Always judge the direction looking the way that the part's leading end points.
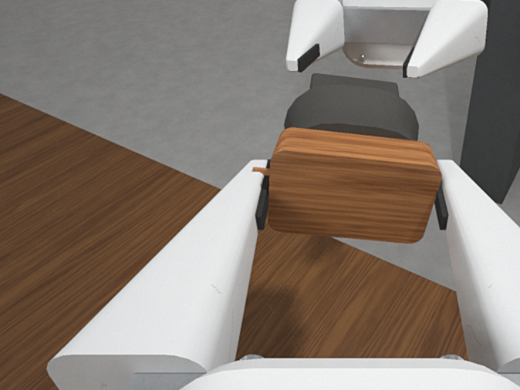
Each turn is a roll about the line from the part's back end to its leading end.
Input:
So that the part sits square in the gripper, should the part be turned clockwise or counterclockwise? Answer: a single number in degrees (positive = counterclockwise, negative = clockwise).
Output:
7.6

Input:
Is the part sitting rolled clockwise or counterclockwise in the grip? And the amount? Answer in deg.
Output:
Clockwise, 7.6 degrees
